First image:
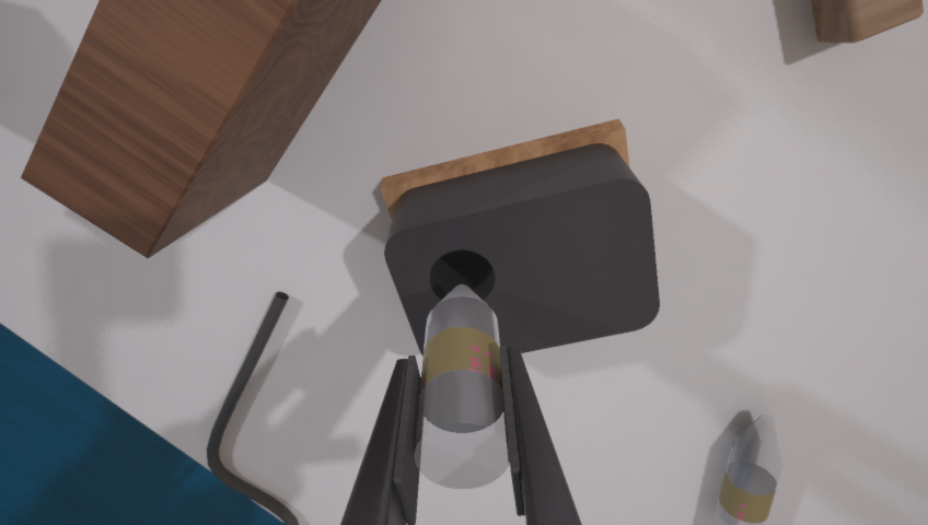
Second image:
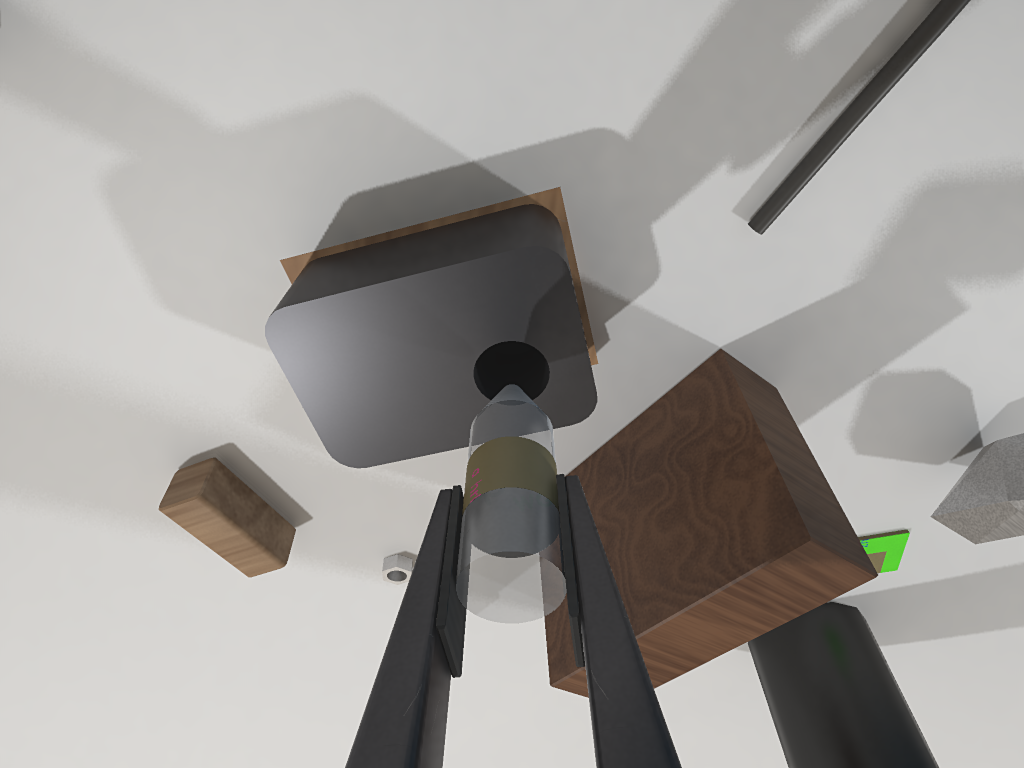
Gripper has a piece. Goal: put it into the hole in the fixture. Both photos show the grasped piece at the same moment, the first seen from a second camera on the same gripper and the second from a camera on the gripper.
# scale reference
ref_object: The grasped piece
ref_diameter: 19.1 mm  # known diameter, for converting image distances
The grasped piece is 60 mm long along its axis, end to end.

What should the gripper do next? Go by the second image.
It's lined up and straight, so push it straight in.
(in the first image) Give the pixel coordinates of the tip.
[461, 291]
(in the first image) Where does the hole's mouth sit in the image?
[462, 278]
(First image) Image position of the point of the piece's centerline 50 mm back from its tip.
[462, 418]
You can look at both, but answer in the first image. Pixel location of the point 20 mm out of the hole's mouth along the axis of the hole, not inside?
[462, 317]
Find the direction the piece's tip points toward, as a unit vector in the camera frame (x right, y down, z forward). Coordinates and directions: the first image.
[0.00, -0.51, 0.86]
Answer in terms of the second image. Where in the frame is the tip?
[511, 392]
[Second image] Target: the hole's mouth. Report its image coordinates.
[511, 374]
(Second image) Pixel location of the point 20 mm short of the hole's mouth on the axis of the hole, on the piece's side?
[511, 419]
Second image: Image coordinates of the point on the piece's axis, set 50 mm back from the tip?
[511, 542]
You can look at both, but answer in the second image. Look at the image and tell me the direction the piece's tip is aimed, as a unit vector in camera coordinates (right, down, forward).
[0.00, -0.55, 0.83]
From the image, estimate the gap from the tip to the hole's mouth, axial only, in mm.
8 mm
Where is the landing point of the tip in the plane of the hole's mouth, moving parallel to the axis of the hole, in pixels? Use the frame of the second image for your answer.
[511, 375]
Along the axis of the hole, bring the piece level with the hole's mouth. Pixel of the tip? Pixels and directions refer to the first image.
[462, 277]
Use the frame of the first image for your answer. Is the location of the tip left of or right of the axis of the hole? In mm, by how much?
0 mm
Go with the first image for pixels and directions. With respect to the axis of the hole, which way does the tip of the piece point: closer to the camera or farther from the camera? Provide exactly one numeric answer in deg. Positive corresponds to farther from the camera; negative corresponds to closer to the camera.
0
